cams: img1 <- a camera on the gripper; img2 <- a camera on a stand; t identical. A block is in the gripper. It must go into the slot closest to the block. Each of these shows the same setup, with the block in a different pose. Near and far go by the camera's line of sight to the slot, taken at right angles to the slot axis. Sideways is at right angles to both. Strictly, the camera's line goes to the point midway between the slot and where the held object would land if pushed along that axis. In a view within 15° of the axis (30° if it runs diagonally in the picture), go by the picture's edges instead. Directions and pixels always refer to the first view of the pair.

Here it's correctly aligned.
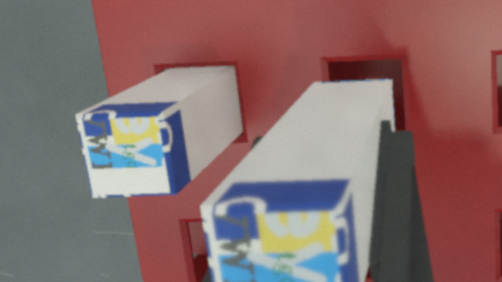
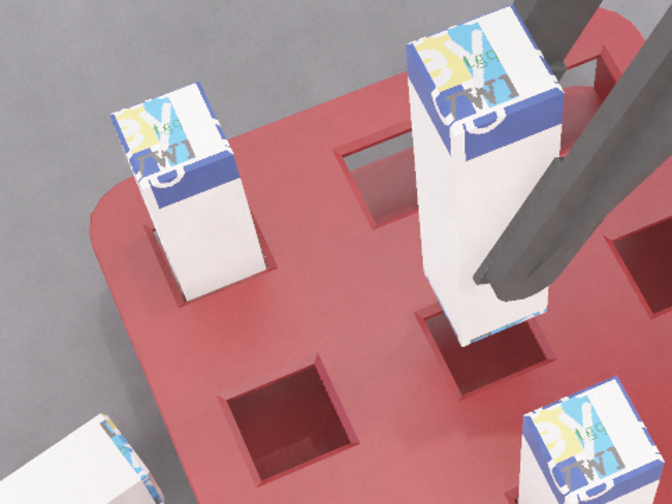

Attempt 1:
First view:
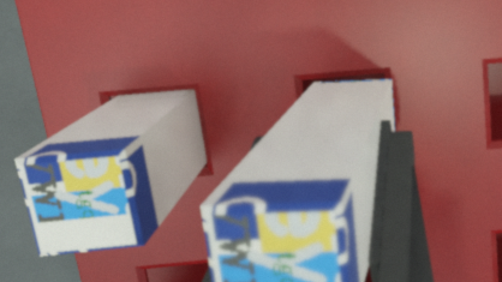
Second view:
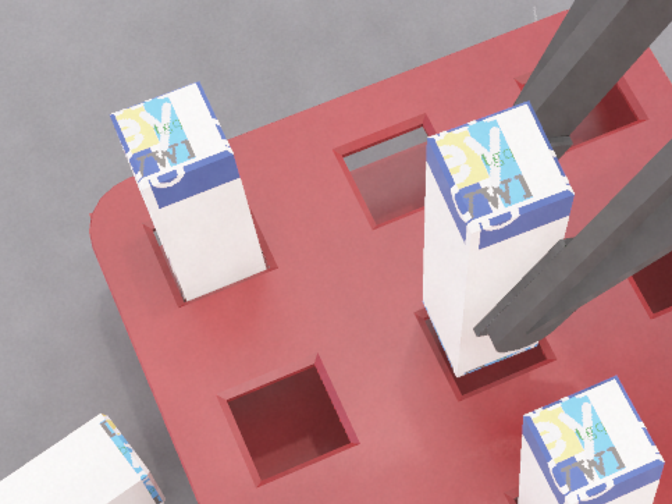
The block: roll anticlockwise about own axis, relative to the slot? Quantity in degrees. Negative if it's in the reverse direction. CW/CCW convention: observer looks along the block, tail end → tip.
-1
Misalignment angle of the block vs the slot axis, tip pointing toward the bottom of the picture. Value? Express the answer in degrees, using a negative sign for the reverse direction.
-1
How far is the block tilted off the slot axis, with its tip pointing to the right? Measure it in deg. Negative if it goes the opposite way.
7
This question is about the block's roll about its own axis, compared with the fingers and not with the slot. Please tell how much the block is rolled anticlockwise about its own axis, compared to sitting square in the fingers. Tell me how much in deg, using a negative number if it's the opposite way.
0
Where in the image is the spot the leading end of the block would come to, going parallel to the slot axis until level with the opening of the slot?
(356, 115)

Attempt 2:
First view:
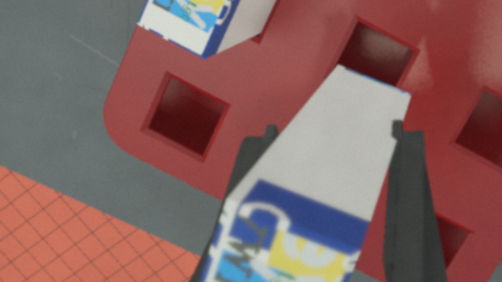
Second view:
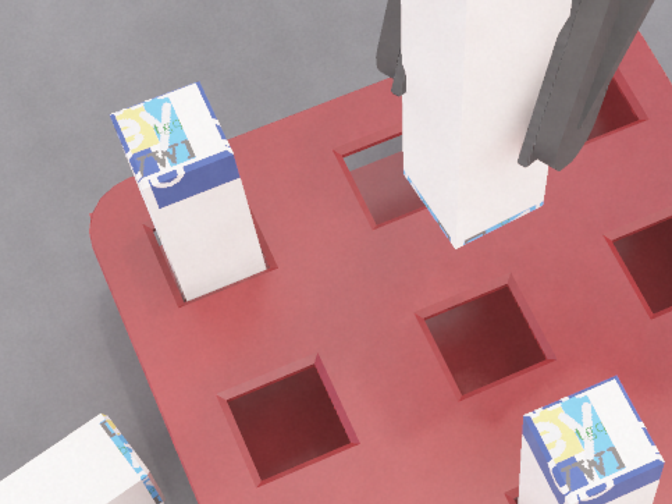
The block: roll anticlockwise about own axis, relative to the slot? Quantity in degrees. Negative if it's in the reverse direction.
6
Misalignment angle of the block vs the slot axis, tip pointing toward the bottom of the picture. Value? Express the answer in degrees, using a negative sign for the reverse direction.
-3
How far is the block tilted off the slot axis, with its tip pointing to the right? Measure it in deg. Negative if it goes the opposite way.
1
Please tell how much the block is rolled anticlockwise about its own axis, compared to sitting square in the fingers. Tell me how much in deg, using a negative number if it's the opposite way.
-25
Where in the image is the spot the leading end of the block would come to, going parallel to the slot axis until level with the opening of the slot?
(385, 71)
